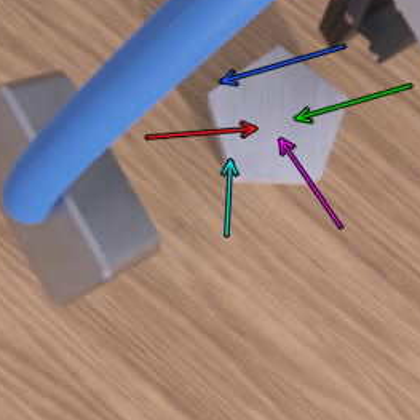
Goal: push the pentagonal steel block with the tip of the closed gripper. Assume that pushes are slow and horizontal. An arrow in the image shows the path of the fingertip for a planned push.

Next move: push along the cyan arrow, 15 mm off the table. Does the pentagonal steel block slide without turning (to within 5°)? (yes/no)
no
